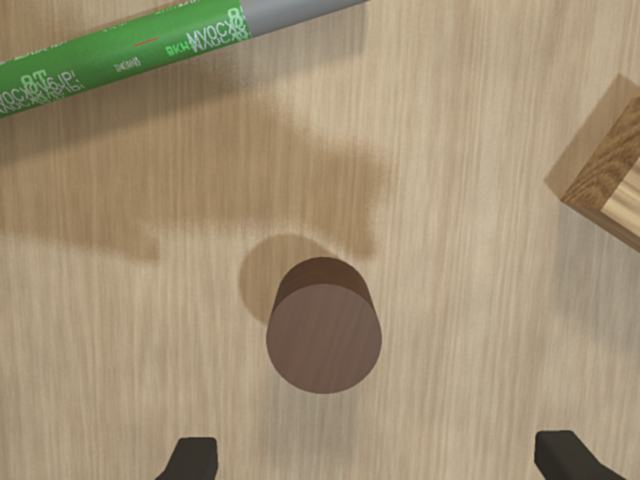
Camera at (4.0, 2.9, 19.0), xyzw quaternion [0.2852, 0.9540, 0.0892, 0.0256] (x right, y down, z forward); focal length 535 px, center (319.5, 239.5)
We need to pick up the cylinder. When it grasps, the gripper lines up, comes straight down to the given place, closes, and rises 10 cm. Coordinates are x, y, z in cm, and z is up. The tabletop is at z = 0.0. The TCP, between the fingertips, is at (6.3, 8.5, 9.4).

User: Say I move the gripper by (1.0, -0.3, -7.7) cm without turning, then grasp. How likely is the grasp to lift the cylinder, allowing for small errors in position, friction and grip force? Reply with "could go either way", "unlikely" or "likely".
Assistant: likely

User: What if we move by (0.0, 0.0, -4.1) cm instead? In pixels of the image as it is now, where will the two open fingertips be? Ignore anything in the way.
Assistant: (246, 365) and (473, 361)

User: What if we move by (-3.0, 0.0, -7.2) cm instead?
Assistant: (333, 279) and (526, 275)

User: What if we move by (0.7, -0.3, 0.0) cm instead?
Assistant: (180, 458) and (495, 452)

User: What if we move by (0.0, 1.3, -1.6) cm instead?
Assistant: (264, 456) and (534, 451)

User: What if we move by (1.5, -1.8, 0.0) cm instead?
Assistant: (101, 421) and (420, 414)
